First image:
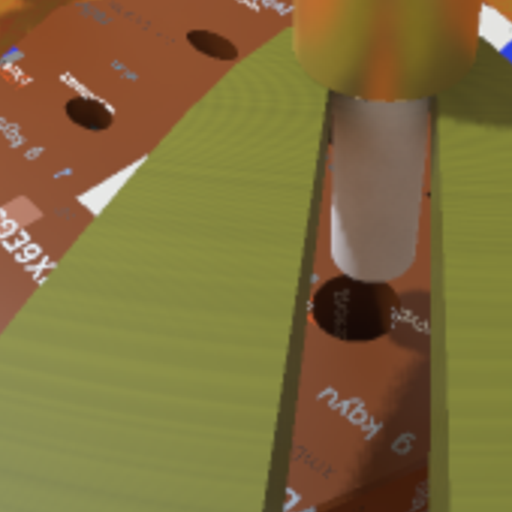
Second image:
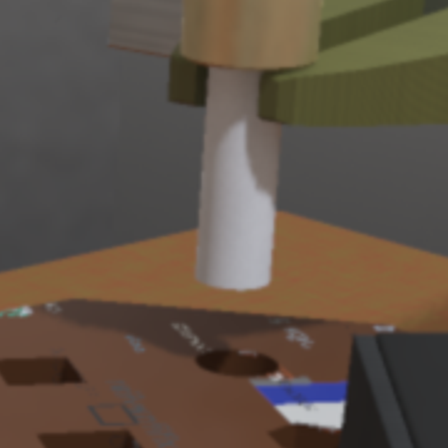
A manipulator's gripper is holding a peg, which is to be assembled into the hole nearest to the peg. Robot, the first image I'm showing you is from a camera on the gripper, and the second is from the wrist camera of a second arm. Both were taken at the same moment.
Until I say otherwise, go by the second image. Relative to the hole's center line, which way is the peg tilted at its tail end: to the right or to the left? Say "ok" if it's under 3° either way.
ok
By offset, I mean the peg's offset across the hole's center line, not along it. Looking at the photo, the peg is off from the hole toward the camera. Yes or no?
No
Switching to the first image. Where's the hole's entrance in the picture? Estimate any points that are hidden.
(356, 306)
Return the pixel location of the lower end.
(373, 250)
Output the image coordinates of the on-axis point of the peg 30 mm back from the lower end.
(385, 46)
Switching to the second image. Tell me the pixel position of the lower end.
(232, 278)
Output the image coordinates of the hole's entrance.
(236, 362)
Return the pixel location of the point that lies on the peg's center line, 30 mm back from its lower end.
(248, 56)
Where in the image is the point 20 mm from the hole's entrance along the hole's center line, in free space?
(247, 219)
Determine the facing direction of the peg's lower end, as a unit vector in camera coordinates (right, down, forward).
[-0.02, 0.95, 0.30]
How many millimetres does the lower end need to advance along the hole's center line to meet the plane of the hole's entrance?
11 mm
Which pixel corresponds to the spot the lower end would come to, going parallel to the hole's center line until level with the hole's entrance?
(226, 359)
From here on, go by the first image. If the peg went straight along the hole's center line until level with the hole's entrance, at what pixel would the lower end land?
(370, 307)
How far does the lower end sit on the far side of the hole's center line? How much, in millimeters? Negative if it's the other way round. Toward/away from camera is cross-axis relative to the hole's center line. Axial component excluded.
0
